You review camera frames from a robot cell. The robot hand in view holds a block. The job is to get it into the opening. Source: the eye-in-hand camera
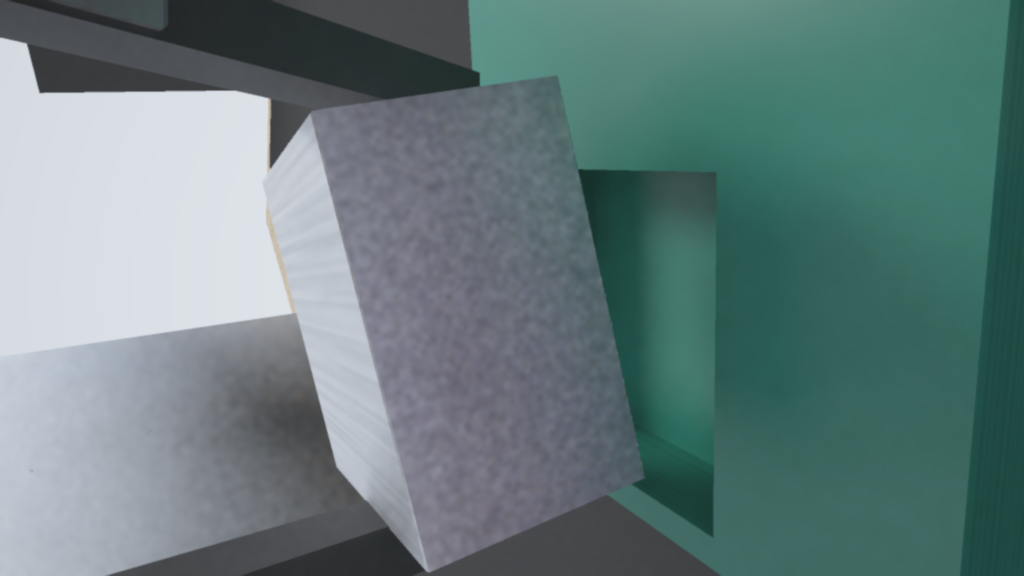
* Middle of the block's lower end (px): (516, 283)
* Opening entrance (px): (605, 326)
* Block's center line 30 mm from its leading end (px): (340, 332)
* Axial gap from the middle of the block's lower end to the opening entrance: 17.8 mm
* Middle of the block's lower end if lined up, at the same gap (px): (518, 342)
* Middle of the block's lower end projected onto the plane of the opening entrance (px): (604, 270)

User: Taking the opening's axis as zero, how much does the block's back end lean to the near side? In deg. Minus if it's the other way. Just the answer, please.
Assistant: -2.5

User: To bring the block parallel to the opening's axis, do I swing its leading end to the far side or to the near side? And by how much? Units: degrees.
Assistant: Far side, 2.5 deg

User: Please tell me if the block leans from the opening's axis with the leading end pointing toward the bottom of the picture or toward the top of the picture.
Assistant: Up

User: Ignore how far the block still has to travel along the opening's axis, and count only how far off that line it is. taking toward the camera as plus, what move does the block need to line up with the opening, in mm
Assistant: -2.8 mm

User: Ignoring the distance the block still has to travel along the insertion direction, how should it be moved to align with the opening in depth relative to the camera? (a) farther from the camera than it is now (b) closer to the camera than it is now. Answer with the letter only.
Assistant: a

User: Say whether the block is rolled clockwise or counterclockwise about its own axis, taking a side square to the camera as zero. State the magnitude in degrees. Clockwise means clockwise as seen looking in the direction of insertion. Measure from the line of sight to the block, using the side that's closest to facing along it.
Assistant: Clockwise, 6.0 deg

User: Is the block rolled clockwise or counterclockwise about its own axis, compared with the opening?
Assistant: Counterclockwise

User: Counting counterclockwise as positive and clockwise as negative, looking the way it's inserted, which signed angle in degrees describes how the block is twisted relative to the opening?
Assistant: 9.7°
